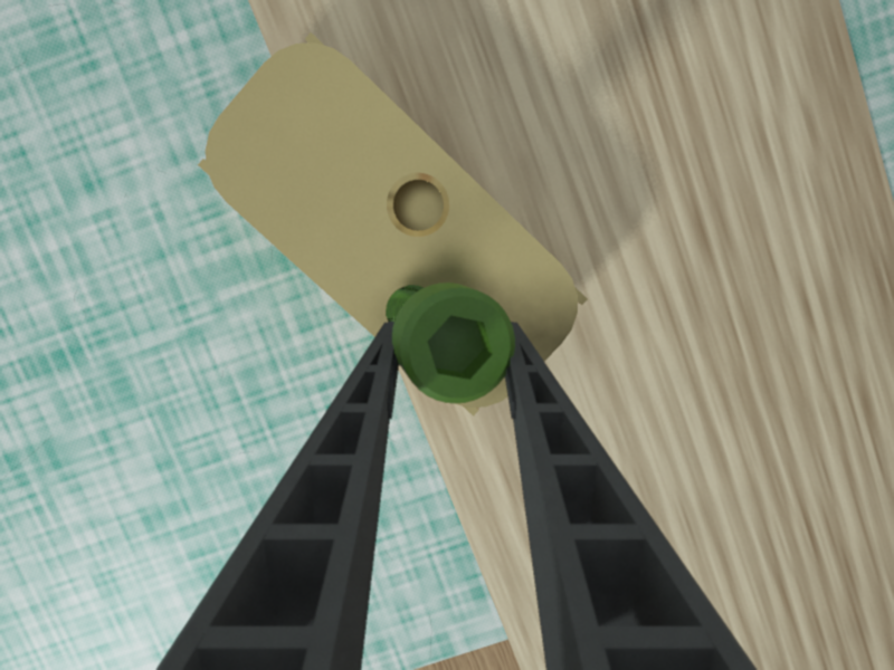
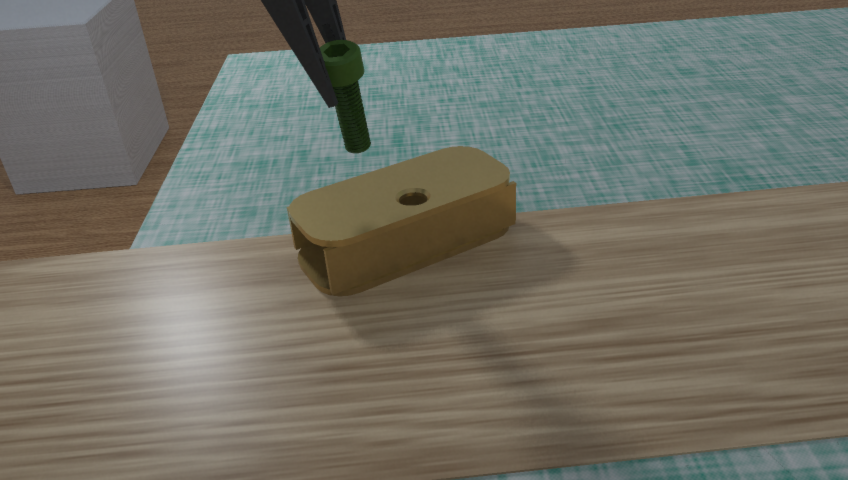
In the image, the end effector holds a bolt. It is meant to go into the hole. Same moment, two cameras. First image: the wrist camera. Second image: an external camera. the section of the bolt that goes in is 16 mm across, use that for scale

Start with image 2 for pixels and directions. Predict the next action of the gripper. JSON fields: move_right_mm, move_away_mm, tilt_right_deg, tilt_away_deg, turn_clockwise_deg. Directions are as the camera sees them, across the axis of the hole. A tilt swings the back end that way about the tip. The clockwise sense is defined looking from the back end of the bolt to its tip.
{"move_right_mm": 29.4, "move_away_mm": -12.7, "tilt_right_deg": 4, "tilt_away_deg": 12, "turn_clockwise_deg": 0}
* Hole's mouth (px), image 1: [417, 205]
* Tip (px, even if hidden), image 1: [410, 310]
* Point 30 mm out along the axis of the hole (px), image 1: [413, 202]
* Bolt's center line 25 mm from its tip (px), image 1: [426, 322]
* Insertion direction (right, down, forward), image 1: [0.00, -0.16, 0.99]
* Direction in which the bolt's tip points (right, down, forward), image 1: [-0.21, -0.16, 0.96]
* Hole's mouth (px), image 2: [412, 196]
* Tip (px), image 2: [358, 145]
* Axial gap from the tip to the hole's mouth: 30.6 mm
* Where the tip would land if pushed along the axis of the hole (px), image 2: [363, 190]
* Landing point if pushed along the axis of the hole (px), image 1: [415, 299]
